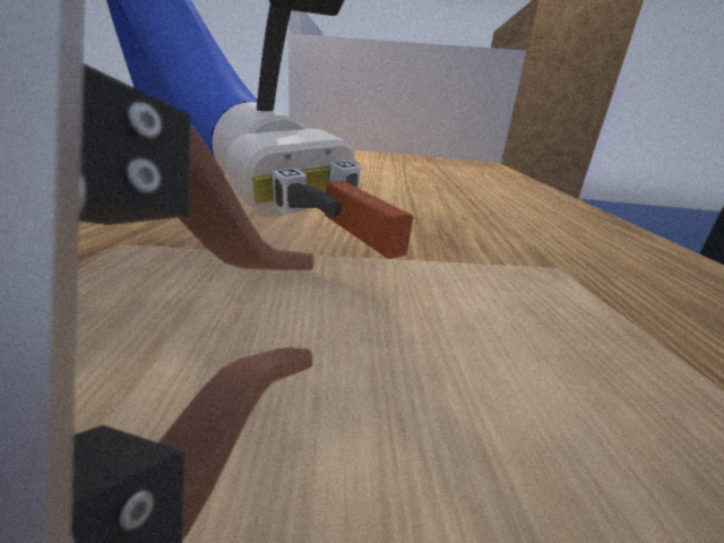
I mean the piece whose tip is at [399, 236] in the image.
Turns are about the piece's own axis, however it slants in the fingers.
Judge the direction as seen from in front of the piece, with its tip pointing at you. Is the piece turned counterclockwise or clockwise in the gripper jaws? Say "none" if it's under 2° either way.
Clockwise

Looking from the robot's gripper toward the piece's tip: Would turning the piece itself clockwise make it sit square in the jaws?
Yes
